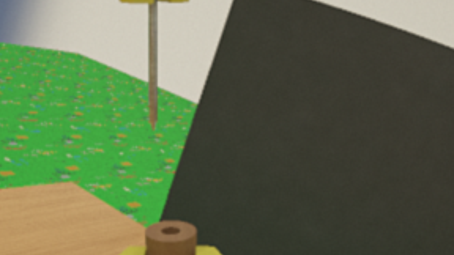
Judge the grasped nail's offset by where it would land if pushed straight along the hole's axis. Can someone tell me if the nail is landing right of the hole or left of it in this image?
It's landing left of it.

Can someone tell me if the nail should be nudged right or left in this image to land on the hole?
It should be nudged right.

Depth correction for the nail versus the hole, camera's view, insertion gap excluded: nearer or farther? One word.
nearer

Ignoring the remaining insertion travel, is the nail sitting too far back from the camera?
Yes.
